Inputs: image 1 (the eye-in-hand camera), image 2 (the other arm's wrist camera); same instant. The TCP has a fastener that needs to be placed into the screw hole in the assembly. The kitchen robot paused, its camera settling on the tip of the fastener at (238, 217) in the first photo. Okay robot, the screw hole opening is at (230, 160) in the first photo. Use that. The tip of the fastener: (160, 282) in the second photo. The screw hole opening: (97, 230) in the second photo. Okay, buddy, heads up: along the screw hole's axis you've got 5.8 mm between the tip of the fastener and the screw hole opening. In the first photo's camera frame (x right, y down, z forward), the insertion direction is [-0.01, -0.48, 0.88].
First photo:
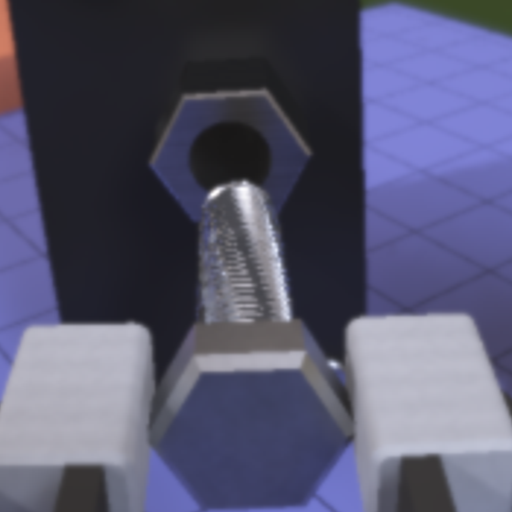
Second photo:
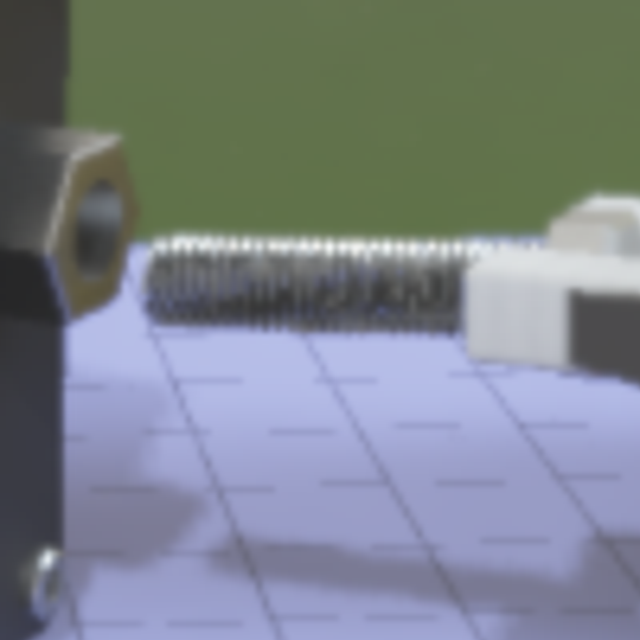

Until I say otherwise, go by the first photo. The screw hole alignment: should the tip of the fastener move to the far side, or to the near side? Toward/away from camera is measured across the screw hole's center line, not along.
near side
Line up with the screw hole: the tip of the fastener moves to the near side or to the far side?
near side
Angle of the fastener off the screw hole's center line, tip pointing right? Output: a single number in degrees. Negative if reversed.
-1
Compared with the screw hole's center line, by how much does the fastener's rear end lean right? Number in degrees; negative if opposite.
1
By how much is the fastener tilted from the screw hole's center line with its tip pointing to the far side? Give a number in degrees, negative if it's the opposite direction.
6
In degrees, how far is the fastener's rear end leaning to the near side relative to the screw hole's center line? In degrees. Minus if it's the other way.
6
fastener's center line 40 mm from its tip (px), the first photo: (251, 423)
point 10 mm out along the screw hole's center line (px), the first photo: (228, 201)
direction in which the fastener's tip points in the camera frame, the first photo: [-0.03, -0.38, 0.93]
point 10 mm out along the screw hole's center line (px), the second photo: (200, 245)
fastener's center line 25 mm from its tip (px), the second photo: (432, 288)
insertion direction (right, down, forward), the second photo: [-0.89, -0.06, 0.45]
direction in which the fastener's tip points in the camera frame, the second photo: [-0.90, 0.05, 0.43]
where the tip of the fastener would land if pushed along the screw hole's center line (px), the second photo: (100, 273)
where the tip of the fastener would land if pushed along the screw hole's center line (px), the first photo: (239, 192)
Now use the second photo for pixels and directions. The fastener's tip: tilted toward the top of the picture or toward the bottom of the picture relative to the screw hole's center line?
down
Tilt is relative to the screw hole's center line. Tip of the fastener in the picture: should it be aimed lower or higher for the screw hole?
higher
